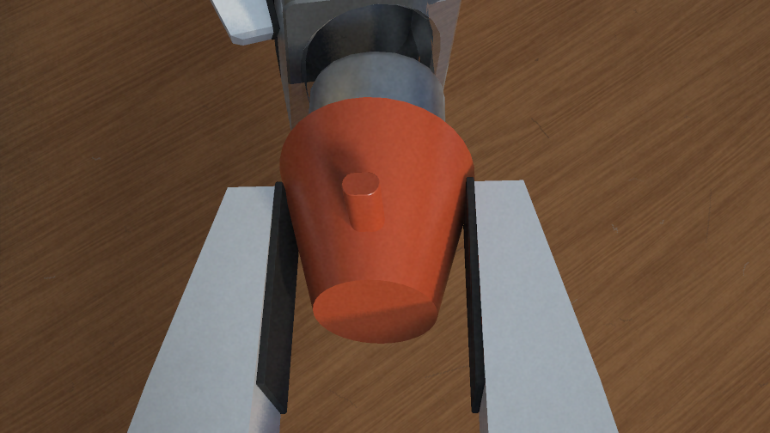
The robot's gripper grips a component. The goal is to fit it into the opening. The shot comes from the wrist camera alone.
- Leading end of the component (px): [379, 109]
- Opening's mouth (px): [370, 75]
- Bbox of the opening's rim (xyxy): [307, 9, 434, 129]
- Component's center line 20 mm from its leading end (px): [377, 215]
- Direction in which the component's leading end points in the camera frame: [0.01, -0.88, 0.47]
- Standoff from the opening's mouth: 7 mm
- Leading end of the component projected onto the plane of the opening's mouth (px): [370, 75]
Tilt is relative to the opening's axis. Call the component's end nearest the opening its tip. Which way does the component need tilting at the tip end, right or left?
Left
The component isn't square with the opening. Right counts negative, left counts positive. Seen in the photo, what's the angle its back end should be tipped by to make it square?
-13°
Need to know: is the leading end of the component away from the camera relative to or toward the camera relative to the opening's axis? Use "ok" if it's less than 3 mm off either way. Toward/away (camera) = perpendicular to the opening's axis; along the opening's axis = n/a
ok
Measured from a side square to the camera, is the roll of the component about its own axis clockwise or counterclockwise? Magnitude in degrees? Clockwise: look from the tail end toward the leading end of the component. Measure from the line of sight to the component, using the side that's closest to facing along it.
5° counterclockwise
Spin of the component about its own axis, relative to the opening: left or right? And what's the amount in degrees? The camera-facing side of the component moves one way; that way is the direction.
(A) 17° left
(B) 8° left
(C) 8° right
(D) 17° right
B
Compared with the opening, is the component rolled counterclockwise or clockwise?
Counterclockwise
